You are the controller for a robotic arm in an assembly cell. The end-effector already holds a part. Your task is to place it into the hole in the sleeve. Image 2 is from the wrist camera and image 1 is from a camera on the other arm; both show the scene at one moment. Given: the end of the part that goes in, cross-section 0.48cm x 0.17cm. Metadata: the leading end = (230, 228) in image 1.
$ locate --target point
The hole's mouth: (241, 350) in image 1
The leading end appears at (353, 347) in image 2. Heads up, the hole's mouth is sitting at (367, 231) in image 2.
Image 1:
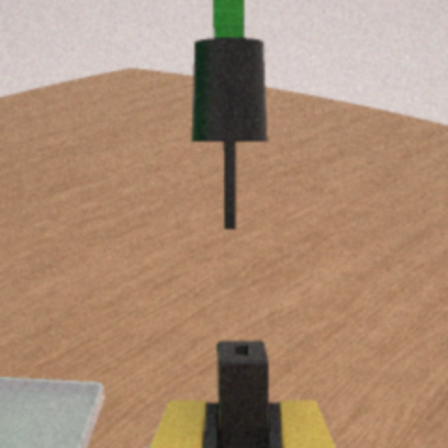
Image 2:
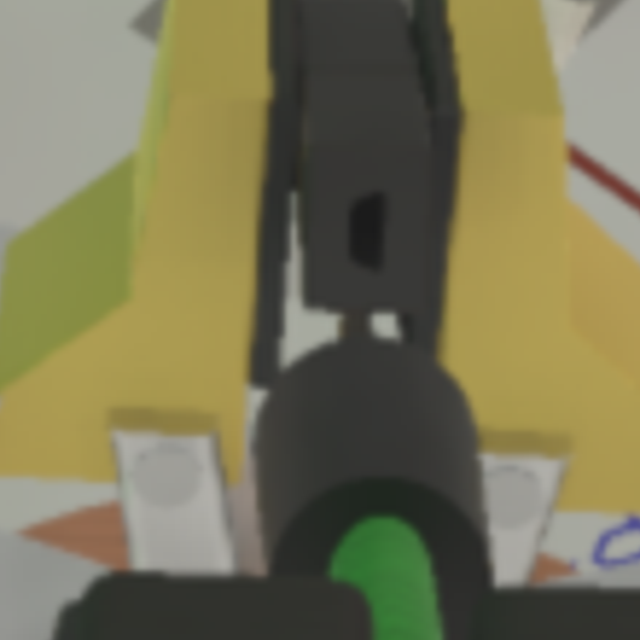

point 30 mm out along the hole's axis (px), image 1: (240, 151)
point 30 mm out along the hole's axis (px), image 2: (393, 453)
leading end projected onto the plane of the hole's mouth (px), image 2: (341, 219)
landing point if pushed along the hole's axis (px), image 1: (231, 348)

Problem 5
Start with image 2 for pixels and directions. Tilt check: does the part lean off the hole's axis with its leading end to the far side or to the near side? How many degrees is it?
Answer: far side, 1°

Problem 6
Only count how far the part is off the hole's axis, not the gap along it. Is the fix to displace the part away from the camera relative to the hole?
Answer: Yes

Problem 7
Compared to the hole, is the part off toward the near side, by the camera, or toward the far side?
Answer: Toward the near side, 0.9 mm.

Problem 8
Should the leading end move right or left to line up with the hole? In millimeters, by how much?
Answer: right, 1.5 mm

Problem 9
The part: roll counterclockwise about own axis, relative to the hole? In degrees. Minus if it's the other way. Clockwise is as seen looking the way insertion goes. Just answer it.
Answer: -1

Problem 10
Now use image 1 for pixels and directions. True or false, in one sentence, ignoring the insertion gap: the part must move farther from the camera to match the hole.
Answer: False, it must not move farther from the camera.

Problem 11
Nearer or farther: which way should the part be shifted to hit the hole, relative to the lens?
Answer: Nearer

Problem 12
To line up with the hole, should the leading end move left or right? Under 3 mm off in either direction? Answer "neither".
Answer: neither

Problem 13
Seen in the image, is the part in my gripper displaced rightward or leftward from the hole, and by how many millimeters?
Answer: Leftward, 1.6 mm
